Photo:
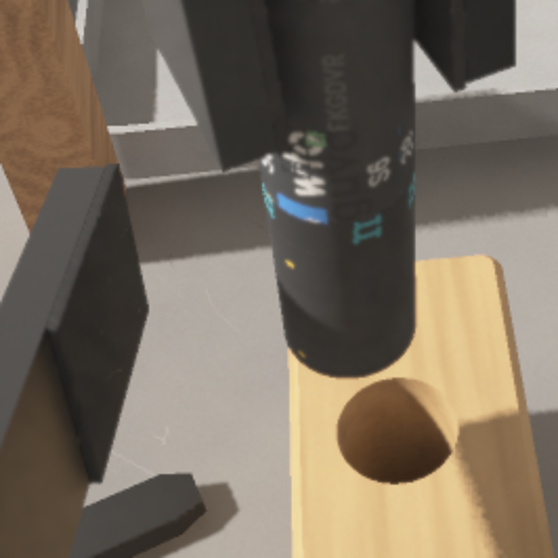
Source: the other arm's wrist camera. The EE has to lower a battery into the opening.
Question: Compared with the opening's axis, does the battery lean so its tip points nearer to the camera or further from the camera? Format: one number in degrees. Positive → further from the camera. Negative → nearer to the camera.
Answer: 1
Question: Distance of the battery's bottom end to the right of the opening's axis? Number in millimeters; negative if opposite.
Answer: -5.2
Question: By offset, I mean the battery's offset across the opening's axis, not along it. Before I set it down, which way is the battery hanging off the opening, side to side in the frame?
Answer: Left
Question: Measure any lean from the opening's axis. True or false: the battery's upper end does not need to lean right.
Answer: true
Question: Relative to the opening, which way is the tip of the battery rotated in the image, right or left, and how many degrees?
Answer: Left, 2 degrees
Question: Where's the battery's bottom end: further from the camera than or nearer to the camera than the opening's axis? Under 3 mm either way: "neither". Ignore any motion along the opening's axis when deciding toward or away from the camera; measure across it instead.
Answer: neither
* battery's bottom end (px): (350, 324)
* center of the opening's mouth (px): (397, 429)
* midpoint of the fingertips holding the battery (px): (330, 57)
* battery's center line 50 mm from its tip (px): (329, 54)
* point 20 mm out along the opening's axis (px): (390, 357)
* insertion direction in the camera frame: [0.02, 0.68, 0.73]
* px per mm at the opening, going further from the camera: 5.4
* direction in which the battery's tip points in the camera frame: [-0.02, 0.67, 0.74]
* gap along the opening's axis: 32.2 mm
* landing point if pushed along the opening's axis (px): (365, 445)
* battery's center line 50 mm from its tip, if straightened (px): (314, 49)
